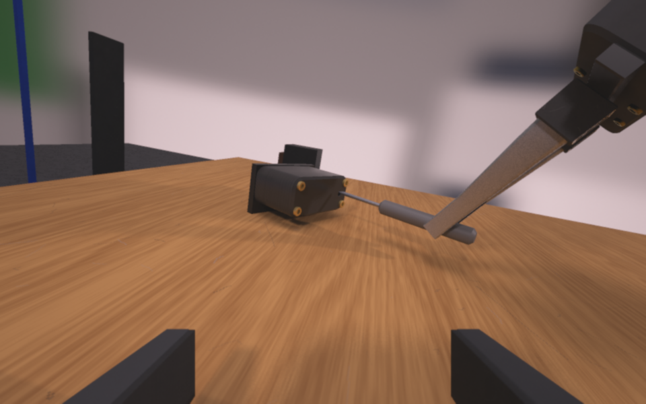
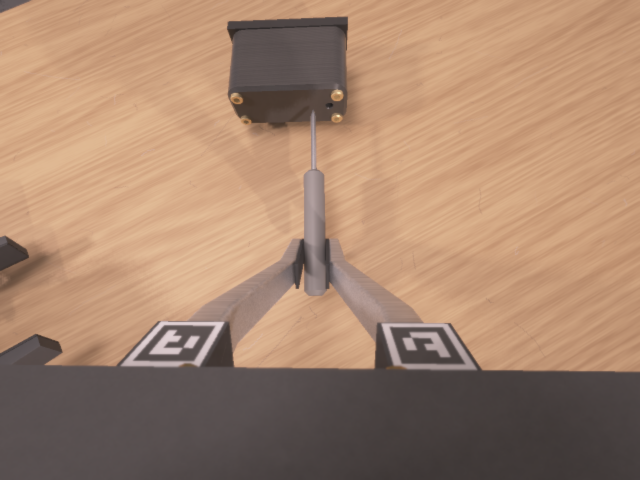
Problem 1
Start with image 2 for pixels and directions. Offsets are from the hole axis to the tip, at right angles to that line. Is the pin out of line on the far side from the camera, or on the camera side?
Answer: On the camera side, 3 mm.
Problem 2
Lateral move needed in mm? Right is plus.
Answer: 9 mm
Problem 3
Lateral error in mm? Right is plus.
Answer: -9 mm
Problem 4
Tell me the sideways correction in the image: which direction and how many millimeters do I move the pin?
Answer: Right, 9 mm
